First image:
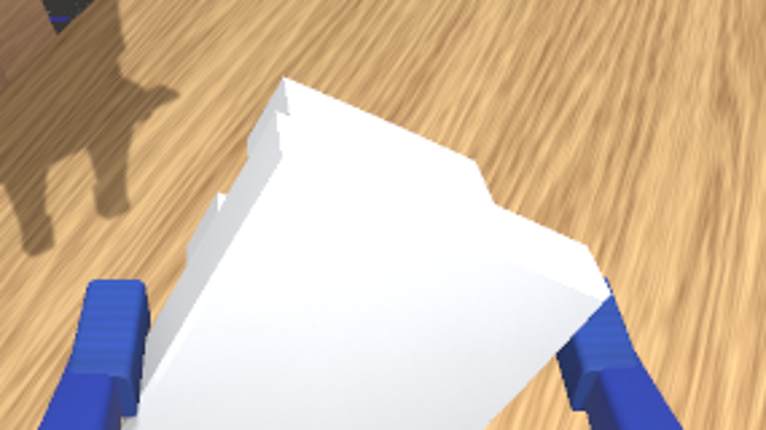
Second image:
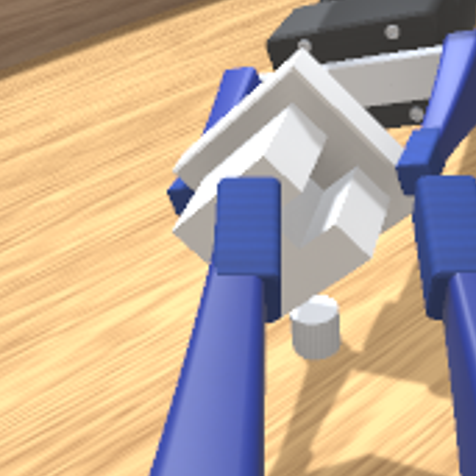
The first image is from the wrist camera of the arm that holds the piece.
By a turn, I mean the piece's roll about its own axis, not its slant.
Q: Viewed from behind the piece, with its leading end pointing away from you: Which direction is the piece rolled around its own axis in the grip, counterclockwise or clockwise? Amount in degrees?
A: Clockwise, 28°
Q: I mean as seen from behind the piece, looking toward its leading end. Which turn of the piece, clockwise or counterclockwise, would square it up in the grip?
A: Counterclockwise
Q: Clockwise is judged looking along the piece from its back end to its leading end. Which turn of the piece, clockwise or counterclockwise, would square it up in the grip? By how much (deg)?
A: Counterclockwise, 28°
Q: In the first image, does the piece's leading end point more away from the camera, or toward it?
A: Away
